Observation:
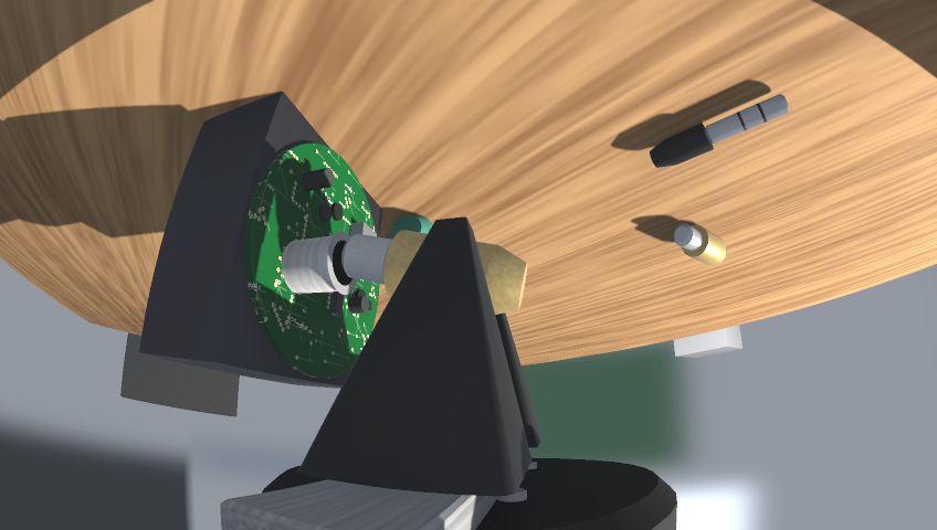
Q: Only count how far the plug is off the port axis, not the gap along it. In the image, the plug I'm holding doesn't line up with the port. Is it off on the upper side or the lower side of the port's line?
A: upper
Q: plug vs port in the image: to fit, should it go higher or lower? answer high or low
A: low
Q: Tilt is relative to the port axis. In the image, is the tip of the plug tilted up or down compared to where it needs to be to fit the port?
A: up
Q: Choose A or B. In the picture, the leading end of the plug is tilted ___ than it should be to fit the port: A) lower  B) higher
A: B
